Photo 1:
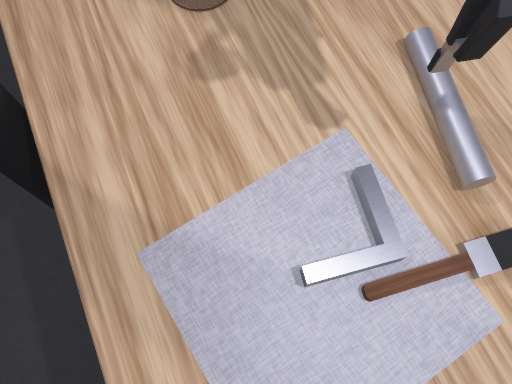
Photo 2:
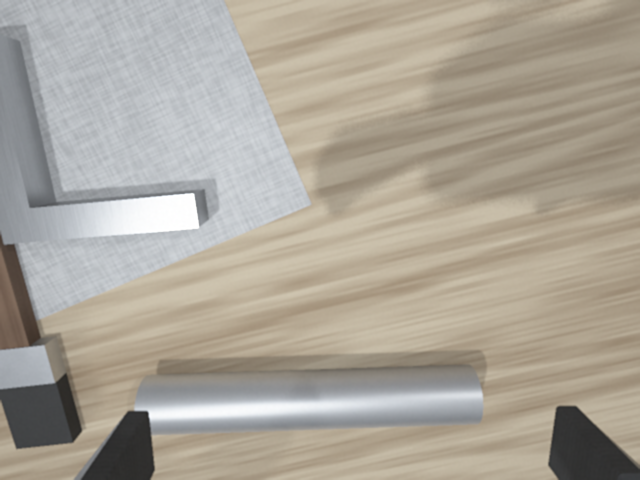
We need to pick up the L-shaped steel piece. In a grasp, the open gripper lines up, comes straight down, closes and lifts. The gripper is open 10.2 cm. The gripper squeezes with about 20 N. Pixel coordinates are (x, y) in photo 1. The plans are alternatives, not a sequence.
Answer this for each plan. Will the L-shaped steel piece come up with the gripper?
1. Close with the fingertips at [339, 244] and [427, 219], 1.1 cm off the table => Yes.
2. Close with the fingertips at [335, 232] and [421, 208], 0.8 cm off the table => Yes.
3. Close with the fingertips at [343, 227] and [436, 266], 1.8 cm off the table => Yes.
